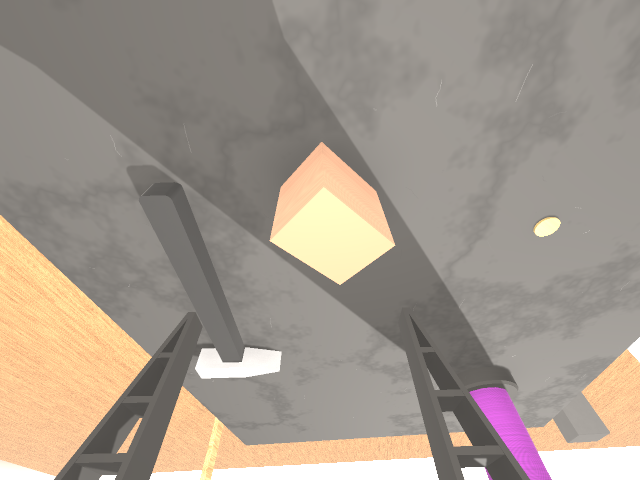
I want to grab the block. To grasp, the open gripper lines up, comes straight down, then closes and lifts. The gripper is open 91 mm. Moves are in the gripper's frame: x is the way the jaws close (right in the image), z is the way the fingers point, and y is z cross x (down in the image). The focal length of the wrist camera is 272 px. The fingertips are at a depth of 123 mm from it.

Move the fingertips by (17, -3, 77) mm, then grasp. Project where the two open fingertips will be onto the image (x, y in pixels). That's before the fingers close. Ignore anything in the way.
(261, 217) and (398, 214)

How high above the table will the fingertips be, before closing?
21 mm

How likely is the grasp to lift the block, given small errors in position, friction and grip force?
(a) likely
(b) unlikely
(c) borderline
c

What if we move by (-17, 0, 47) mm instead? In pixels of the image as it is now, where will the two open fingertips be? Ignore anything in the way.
(196, 251) and (351, 248)

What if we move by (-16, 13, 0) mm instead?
(173, 336) and (361, 332)
